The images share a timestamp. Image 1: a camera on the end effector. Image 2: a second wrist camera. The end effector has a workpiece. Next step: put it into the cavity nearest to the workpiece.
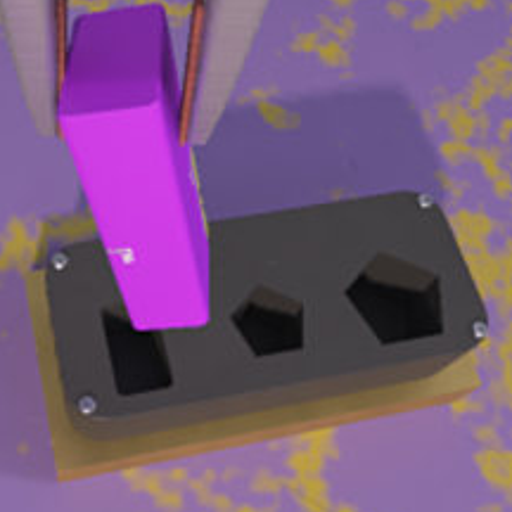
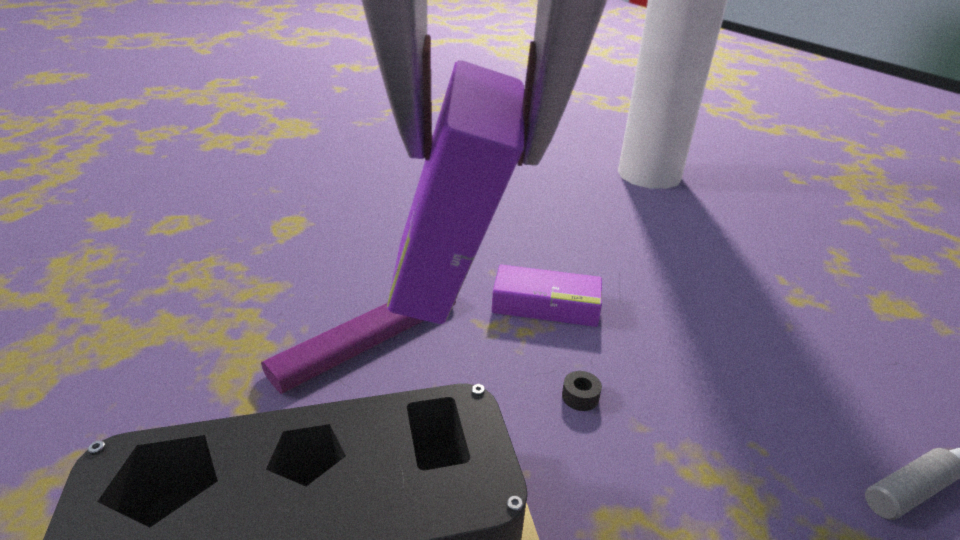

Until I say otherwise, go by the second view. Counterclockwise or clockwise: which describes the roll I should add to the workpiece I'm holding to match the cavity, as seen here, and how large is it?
Counterclockwise, 14°.

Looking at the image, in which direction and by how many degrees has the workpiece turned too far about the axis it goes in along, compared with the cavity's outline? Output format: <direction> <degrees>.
clockwise 14

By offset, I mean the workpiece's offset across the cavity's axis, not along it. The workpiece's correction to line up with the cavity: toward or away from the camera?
Toward

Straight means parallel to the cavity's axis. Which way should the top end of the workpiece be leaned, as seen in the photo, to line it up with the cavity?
Left

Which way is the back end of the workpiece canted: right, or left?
It's canted right.

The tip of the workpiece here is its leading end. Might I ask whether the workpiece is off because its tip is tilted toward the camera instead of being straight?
No

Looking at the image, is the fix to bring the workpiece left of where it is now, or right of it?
The fix is to bring it right.

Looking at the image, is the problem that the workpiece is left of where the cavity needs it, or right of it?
It's left of it.
